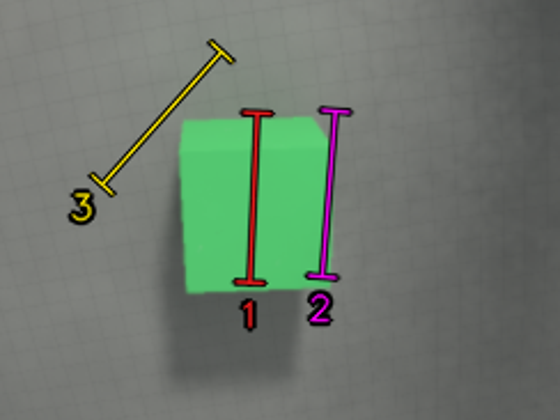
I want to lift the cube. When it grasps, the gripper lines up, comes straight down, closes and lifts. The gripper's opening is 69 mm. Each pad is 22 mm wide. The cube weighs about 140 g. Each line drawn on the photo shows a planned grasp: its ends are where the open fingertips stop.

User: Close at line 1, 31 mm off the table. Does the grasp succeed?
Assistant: Yes.
